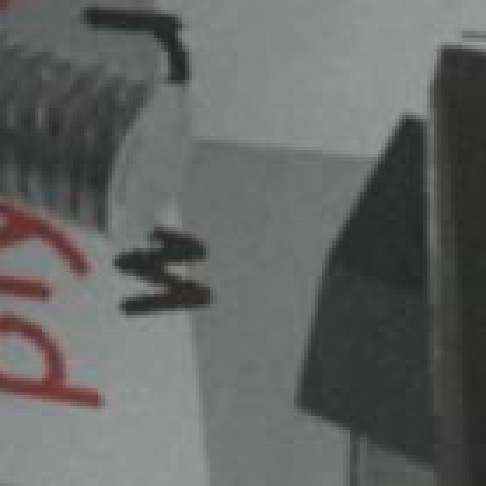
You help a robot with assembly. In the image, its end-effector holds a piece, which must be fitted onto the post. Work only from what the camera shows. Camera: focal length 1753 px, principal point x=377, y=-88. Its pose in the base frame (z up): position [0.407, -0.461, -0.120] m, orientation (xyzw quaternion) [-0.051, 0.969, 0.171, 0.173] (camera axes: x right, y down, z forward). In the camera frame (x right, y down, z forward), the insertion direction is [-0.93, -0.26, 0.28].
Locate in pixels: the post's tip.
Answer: x=158, y=166
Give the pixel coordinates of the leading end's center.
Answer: x=369, y=257
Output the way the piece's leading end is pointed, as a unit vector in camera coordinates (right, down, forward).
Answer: [-0.91, -0.32, 0.28]
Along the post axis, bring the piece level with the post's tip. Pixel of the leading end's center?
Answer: x=141, y=180
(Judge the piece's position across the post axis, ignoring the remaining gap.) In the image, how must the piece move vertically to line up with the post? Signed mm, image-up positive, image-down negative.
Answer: +1 mm
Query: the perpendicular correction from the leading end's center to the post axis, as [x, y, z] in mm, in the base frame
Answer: [0.0, 0.2, -2.5]
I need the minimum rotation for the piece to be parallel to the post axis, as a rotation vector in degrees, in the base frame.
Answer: [0, -2, 3]
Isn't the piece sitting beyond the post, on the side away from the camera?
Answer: No
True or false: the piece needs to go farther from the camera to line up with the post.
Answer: True
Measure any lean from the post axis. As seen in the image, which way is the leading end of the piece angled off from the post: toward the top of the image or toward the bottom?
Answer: top
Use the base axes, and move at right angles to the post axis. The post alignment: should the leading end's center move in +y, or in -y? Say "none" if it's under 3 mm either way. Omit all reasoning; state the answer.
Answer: none
